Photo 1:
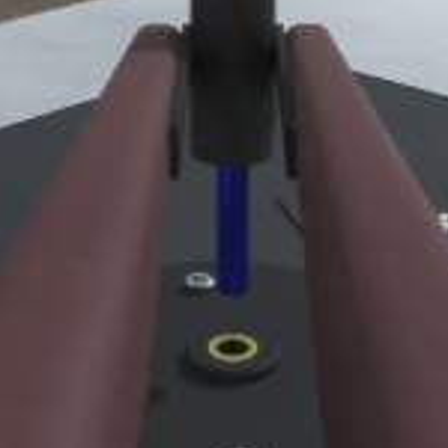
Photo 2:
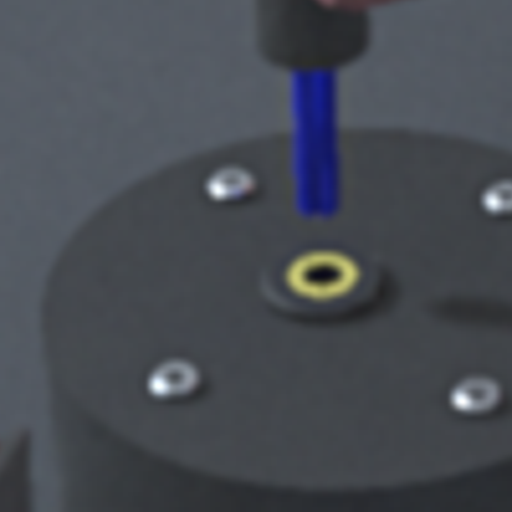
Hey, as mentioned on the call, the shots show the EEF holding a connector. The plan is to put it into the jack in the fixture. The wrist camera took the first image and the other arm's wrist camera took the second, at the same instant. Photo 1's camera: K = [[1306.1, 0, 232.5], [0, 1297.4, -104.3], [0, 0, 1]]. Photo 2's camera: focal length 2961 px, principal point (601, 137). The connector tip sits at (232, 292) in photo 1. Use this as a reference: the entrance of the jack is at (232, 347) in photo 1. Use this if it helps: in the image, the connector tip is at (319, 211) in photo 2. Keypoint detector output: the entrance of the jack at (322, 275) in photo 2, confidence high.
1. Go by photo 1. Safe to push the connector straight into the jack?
Yes. It's lined up and straight, so guide it straight in.
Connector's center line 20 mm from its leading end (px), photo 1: (232, 134)
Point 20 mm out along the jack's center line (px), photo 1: (232, 192)
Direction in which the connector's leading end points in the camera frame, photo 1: [0.00, 0.98, 0.18]
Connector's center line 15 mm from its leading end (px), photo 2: (314, 71)
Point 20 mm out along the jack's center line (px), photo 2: (315, 92)
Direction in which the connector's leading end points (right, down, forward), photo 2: [-0.02, 0.84, 0.55]
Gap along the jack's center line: 7.2 mm
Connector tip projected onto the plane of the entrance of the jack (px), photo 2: (321, 275)
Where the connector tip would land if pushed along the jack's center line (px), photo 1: (232, 347)
